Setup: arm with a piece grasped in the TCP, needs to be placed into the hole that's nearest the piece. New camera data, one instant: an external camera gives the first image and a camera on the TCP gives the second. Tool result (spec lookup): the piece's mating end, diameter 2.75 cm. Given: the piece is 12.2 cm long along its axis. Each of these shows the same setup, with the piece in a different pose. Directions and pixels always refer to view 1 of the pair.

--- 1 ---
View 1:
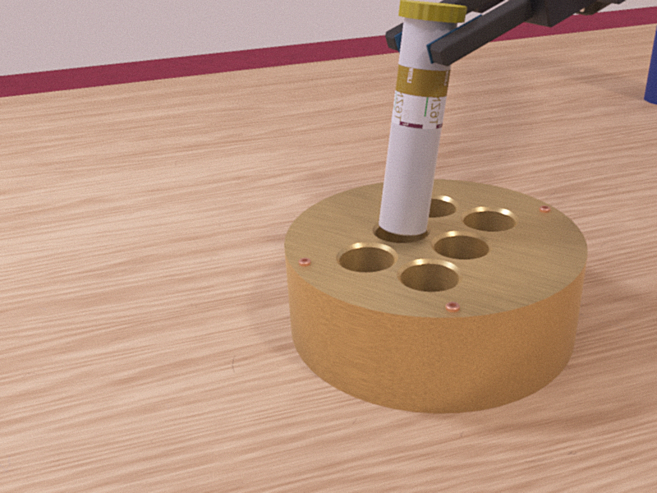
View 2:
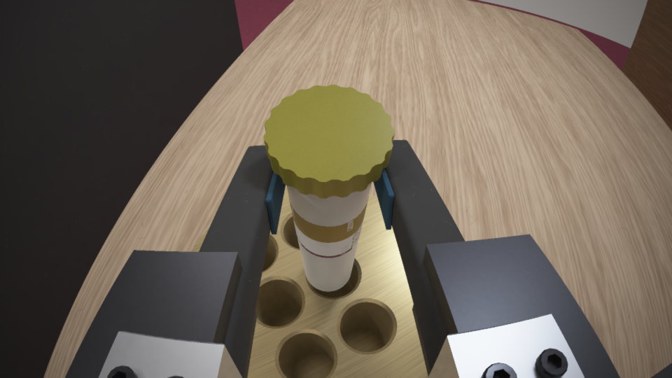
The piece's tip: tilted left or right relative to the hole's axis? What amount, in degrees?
Left, 7°

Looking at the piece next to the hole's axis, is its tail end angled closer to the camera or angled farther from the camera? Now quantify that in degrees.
Farther, 7°
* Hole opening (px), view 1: (401, 229)
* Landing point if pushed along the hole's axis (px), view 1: (402, 232)
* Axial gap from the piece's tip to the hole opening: 3.0 mm

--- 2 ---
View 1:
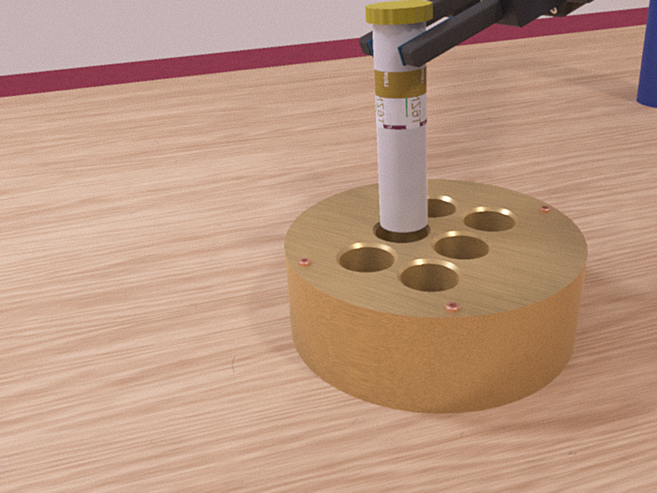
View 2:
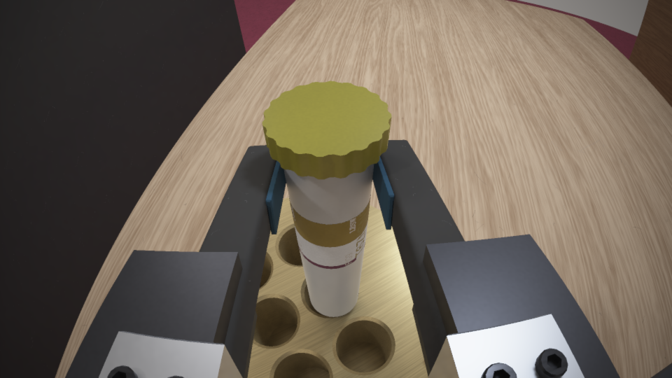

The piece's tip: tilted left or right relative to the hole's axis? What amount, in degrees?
Right, 2°

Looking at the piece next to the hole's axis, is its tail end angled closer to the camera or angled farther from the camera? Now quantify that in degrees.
Farther, 2°
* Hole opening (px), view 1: (401, 229)
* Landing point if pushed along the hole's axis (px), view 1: (403, 226)
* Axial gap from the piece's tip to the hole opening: 1.8 mm

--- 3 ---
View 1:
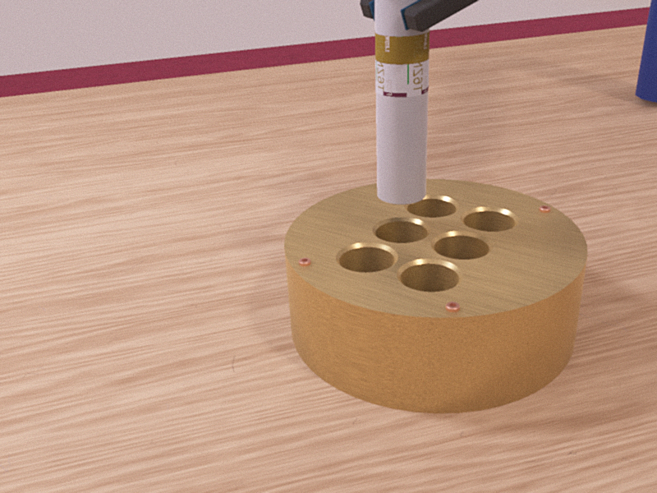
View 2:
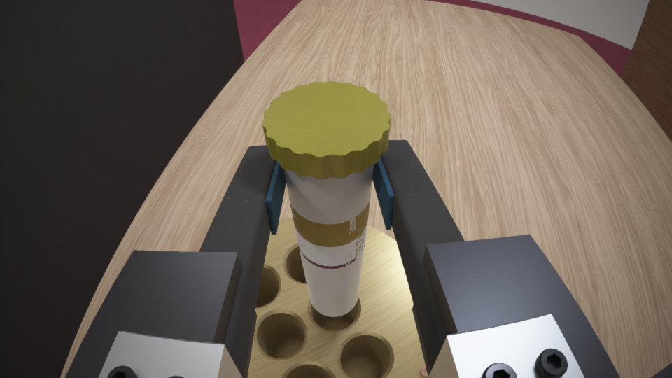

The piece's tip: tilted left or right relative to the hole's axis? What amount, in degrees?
0°

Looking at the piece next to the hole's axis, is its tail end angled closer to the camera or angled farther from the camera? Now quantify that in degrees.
0°
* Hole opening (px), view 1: (401, 229)
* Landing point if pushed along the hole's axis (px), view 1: (401, 229)
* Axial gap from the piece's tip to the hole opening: 21.5 mm

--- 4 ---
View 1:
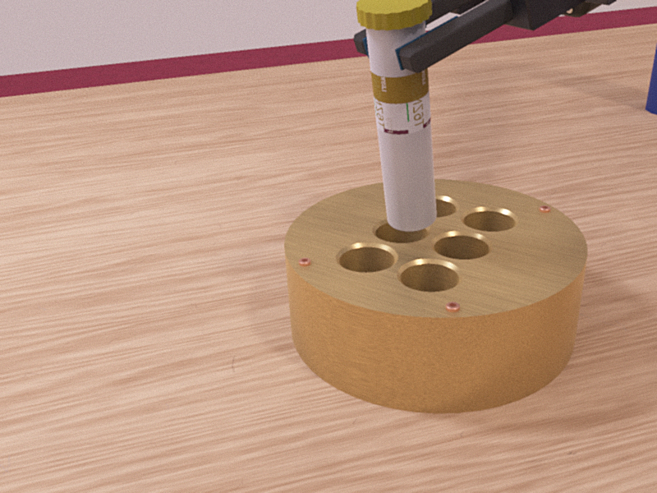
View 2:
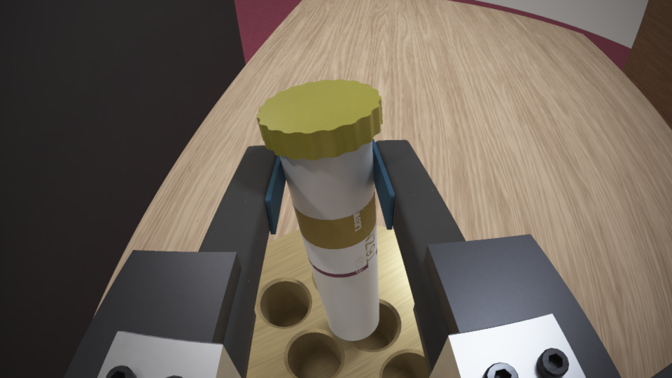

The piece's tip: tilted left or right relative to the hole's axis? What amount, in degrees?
Right, 5°

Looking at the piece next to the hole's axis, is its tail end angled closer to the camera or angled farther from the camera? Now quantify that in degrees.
Closer, 10°
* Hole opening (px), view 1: (401, 229)
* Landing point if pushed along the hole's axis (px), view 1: (411, 237)
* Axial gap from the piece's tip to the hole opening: 12.1 mm

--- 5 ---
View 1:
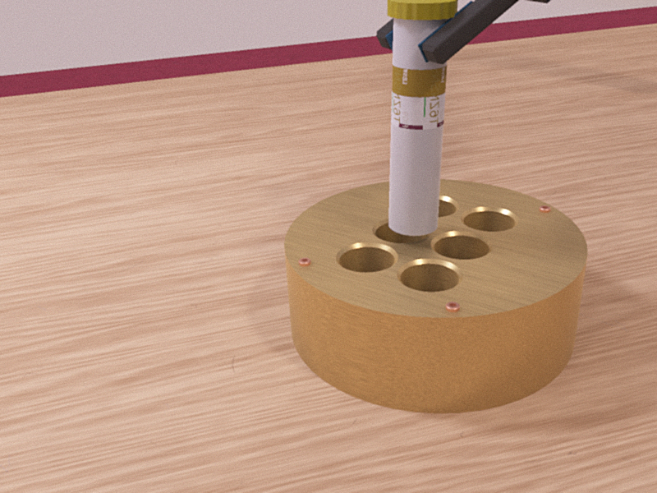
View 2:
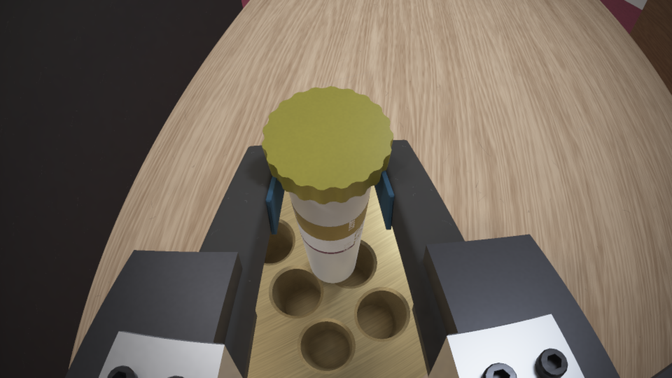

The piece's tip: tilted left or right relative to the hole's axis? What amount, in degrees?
Left, 1°

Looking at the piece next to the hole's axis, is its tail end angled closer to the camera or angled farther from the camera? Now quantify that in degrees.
Farther, 2°
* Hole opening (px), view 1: (401, 229)
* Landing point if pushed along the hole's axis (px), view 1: (412, 236)
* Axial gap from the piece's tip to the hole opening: 6.2 mm
